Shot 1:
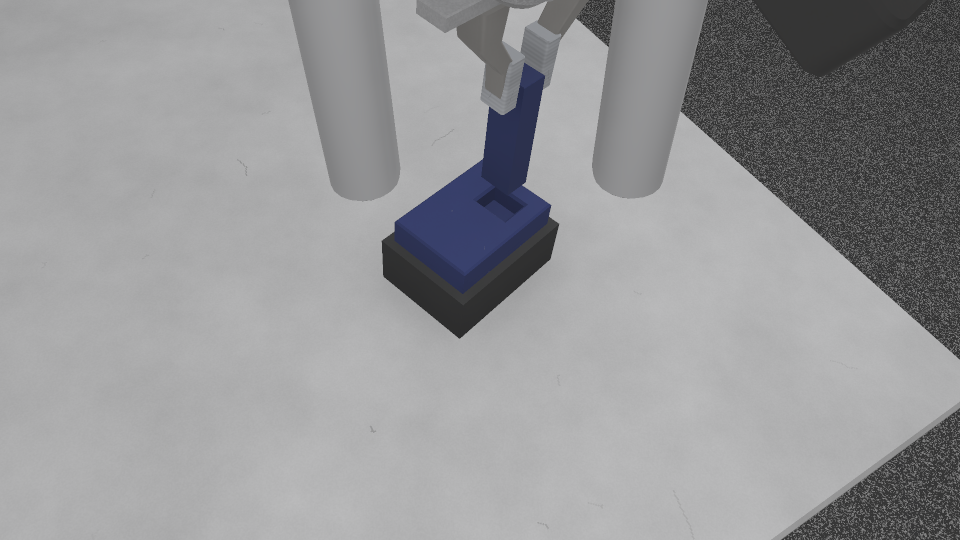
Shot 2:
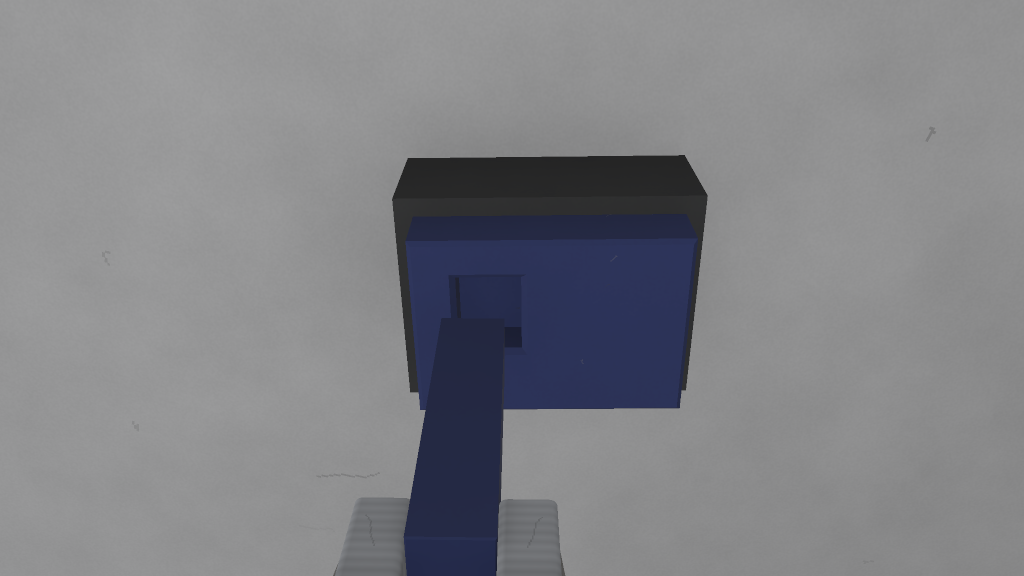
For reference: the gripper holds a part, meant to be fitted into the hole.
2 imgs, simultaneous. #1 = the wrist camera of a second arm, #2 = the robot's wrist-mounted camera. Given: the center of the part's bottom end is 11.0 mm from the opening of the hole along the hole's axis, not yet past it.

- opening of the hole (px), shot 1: (500, 202)
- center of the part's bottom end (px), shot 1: (503, 179)
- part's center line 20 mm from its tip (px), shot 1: (508, 146)
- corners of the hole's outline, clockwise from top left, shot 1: (476, 199), (496, 184), (524, 204), (504, 220)
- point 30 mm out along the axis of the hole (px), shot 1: (507, 154)
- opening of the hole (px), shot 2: (489, 316)
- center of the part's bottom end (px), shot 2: (473, 351)
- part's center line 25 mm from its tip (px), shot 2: (466, 428)
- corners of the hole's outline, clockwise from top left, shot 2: (454, 280), (521, 279), (521, 350), (458, 350)
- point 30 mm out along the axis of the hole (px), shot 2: (483, 398)
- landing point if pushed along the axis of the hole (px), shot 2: (476, 324)
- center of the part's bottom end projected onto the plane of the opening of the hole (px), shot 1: (500, 196)

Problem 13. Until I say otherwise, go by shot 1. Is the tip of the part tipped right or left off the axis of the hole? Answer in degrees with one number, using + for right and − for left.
0

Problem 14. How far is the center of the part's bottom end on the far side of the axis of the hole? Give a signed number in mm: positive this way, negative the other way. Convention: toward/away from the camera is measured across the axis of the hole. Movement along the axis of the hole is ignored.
3.5

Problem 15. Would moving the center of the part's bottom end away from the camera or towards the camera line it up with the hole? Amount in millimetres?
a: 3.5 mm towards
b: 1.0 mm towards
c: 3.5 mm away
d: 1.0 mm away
a

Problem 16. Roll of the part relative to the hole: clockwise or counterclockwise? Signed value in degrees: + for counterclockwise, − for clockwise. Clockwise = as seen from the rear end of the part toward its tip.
-1

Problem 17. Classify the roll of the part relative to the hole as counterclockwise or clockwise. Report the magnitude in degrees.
1° clockwise
